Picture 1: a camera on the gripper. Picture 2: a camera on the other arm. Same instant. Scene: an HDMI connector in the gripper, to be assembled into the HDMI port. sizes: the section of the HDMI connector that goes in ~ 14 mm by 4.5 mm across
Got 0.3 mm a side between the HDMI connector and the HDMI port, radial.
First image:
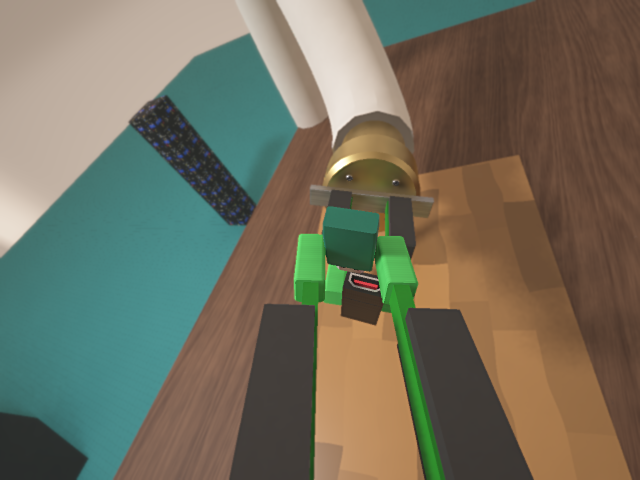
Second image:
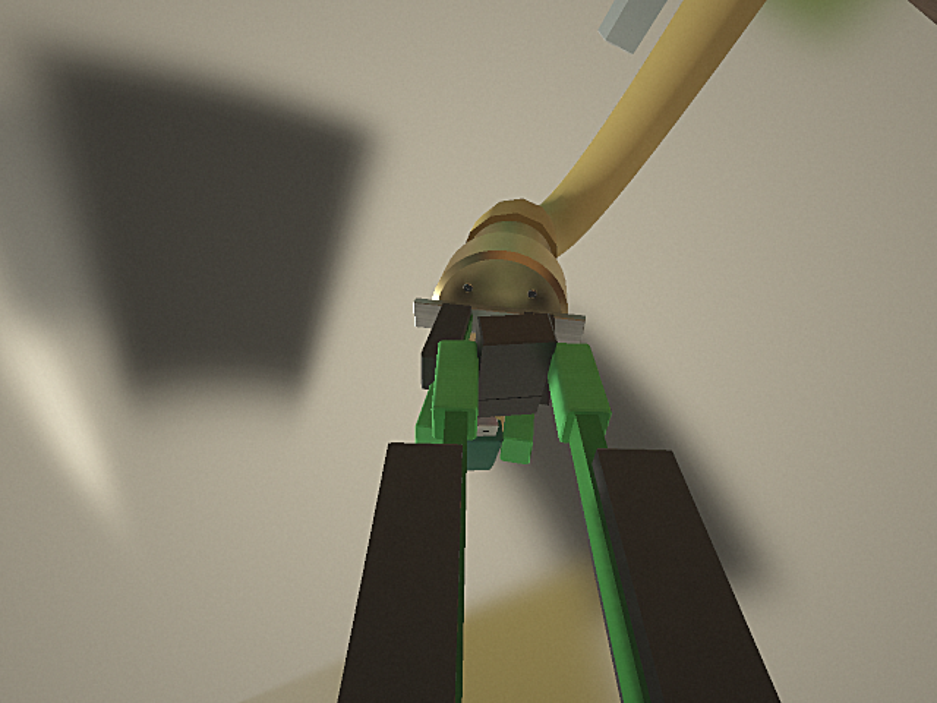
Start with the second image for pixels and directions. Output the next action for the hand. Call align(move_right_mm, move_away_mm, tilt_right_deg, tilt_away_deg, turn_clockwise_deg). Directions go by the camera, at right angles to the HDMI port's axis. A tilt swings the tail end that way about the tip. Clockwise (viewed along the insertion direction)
align(7.5, 3.8, 3, -7, 3)
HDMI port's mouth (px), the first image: (365, 282)
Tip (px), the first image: (350, 267)
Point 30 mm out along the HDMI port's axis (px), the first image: (372, 247)
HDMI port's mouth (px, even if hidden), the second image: (503, 402)
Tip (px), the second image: (477, 420)
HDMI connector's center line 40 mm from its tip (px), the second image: (468, 459)
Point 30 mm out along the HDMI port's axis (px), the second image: (495, 445)
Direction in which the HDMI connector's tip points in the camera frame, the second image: [0.06, -0.54, -0.84]
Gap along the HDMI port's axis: 8 mm
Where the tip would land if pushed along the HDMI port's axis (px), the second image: (479, 408)
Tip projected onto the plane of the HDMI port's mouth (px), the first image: (349, 275)

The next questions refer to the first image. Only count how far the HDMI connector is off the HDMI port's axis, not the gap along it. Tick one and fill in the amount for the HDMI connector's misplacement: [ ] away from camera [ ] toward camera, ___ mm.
Away from camera, 2 mm

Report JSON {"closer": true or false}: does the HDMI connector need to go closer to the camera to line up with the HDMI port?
{"closer": true}
